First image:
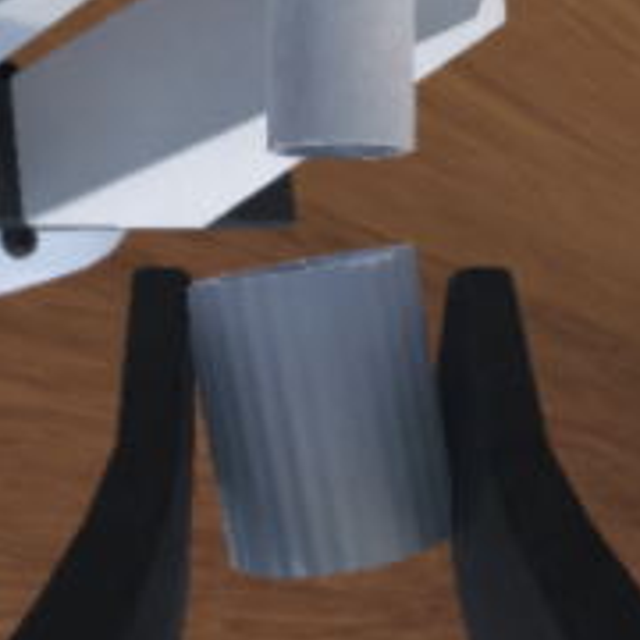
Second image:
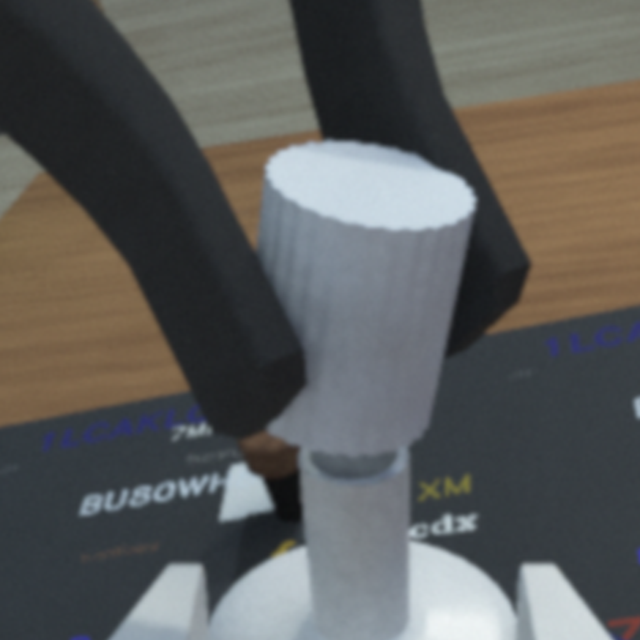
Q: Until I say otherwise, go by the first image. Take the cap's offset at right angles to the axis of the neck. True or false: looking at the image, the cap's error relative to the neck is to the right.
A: False
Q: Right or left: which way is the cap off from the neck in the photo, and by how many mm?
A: Left, 3.1 mm
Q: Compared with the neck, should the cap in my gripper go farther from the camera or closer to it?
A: It should go closer to the camera.
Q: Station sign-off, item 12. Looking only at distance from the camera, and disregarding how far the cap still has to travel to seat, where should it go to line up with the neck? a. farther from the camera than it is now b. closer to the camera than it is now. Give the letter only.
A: b
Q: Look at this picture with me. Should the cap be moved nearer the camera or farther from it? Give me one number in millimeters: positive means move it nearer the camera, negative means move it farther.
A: +1.9 mm
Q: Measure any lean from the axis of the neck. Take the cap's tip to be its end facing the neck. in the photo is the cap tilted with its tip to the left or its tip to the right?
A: left
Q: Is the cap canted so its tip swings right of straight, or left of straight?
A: Left
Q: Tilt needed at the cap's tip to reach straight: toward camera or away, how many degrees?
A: Away, 4°
